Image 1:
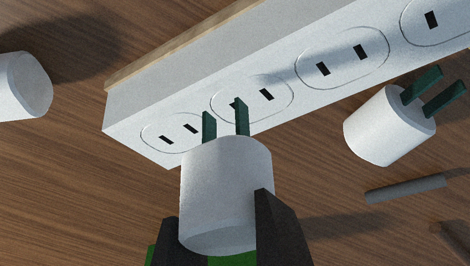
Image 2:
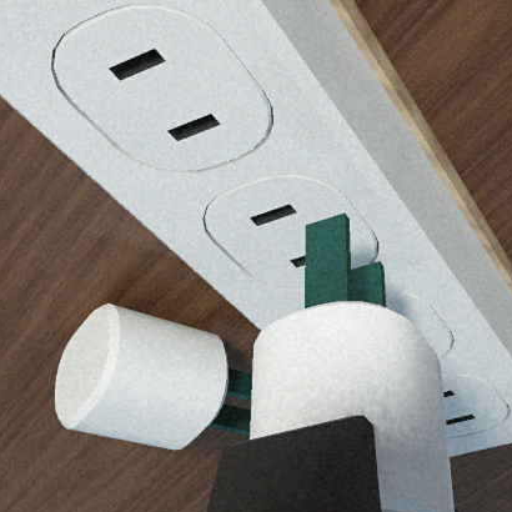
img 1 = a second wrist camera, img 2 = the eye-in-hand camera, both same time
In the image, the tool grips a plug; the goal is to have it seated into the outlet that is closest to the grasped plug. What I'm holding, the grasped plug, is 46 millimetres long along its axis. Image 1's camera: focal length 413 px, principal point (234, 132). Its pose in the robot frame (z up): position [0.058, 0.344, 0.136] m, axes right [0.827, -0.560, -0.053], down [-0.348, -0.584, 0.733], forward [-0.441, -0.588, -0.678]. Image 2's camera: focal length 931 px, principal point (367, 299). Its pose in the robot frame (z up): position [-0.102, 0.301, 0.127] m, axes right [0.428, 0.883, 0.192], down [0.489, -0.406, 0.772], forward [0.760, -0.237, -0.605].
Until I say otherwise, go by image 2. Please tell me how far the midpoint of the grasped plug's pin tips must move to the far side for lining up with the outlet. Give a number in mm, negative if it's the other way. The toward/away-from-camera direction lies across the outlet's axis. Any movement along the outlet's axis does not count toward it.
8.8
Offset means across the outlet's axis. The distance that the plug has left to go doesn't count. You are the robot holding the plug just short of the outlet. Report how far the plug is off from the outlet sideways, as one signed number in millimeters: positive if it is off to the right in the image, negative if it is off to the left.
+8.1 mm
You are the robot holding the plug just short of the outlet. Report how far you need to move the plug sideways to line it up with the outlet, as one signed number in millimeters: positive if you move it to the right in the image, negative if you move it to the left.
-8.1 mm
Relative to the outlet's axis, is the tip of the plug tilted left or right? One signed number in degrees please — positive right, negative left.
0
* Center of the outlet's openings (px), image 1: (251, 101)
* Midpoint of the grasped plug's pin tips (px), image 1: (225, 108)
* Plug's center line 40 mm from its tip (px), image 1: (228, 221)
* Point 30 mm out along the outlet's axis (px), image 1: (257, 174)
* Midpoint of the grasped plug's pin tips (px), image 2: (345, 244)
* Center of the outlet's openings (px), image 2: (293, 237)
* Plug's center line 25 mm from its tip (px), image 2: (349, 393)
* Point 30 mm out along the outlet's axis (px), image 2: (292, 404)
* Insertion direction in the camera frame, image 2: [-0.04, -0.83, 0.56]
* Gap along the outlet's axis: 8.2 mm
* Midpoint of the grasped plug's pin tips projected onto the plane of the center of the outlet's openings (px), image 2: (344, 201)
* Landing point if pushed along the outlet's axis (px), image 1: (224, 89)
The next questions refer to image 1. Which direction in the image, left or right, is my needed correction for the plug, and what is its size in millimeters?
Right, 9.3 mm
